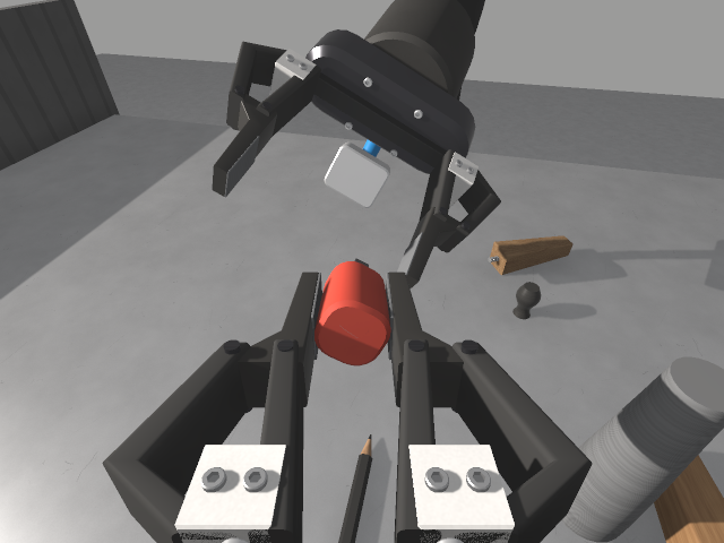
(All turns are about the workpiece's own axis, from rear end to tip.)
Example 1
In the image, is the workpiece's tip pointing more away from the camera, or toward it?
away
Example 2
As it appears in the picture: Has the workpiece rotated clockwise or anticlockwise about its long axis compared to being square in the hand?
clockwise
